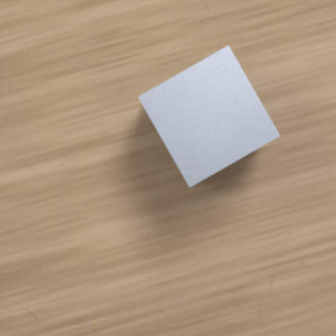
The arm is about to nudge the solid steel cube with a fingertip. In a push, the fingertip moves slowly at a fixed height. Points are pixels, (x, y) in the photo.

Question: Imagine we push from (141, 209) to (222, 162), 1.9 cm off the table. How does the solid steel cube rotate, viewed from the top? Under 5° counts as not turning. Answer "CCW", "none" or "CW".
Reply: CCW
